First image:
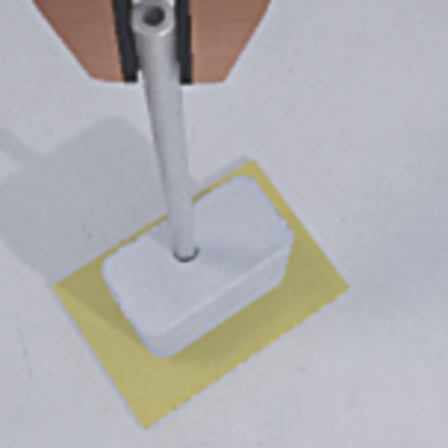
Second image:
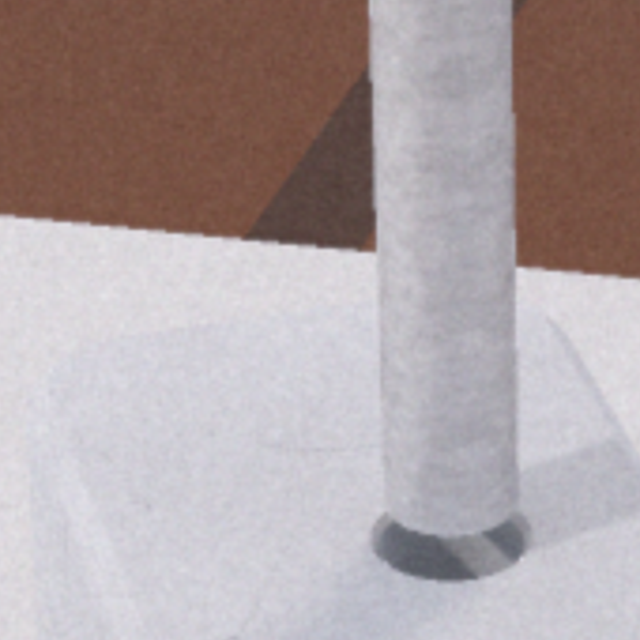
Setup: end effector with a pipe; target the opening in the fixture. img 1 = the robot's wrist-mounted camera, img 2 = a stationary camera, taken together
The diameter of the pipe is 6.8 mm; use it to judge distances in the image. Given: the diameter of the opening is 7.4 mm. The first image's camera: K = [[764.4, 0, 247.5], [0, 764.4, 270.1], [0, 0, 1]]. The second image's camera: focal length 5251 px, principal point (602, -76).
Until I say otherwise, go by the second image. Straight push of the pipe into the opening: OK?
Yes. It's lined up and straight, so push it straight in.
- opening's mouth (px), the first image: (185, 250)
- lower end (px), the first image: (184, 248)
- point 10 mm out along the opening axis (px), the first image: (183, 240)
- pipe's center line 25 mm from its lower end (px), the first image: (181, 221)
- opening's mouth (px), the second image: (451, 536)
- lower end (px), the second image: (451, 499)
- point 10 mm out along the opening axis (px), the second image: (450, 365)
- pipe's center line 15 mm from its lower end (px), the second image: (445, 238)
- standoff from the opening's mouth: 2 mm
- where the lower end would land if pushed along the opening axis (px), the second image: (451, 536)
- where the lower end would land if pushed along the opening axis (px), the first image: (185, 250)
